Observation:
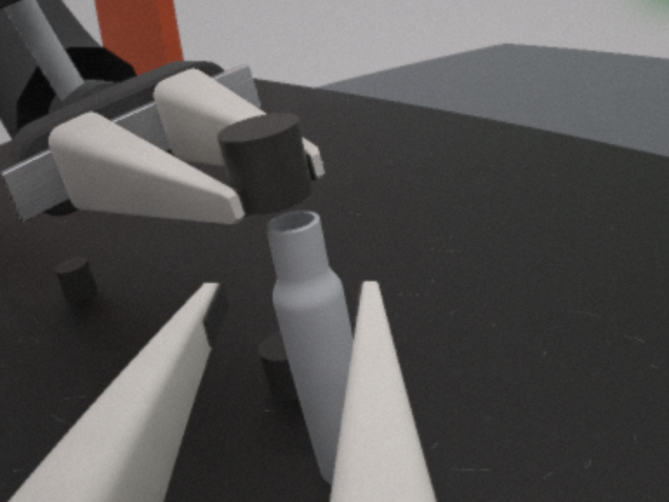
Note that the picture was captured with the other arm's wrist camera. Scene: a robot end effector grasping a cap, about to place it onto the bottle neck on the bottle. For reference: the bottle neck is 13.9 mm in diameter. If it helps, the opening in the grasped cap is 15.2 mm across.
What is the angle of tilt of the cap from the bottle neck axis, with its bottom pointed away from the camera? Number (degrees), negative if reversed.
3

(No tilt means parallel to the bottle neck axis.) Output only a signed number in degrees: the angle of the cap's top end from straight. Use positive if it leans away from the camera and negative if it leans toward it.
-3
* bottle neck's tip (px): [292, 221]
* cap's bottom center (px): [273, 196]
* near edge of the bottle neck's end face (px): [294, 231]
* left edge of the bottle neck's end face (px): [265, 226]
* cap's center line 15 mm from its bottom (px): [260, 140]
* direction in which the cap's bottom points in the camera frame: [0.11, 0.89, 0.45]
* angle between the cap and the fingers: 92°
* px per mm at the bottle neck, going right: 3.9

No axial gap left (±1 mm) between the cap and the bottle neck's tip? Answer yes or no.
no
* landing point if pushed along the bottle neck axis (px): [279, 222]
